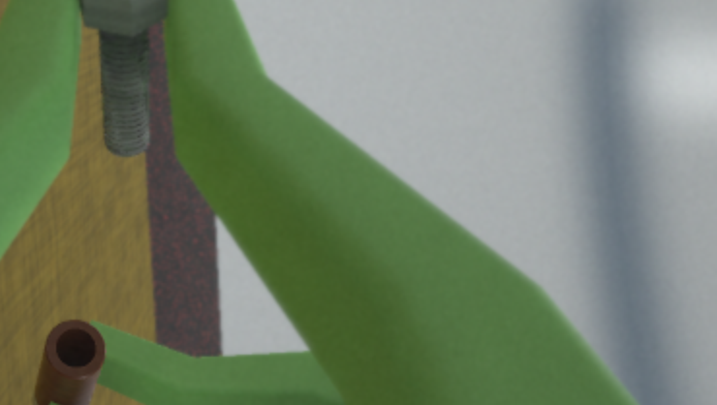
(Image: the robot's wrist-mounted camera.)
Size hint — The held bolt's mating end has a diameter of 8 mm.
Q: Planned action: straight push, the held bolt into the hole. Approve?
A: No. Swing the held bolt's tail end 12° to the right and 2° further from the camera, pivoting on its tip. Shift the held bolt 1.6 mm to the right and 1.6 mm further from the camera. Then slide it straight in.
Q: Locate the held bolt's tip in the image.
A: (126, 142)
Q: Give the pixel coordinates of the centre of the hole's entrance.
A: (76, 347)
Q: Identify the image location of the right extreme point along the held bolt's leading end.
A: (148, 144)
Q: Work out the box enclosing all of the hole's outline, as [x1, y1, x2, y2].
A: [55, 328, 95, 367]
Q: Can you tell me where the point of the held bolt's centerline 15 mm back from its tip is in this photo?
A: (124, 74)
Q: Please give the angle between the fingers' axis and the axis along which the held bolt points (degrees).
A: 86°
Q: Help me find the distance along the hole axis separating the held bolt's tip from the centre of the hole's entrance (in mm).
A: 69.0 mm
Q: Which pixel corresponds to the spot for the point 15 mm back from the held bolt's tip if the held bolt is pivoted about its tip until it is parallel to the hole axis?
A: (145, 75)
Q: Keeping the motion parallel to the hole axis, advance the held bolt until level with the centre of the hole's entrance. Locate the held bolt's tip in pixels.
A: (67, 352)
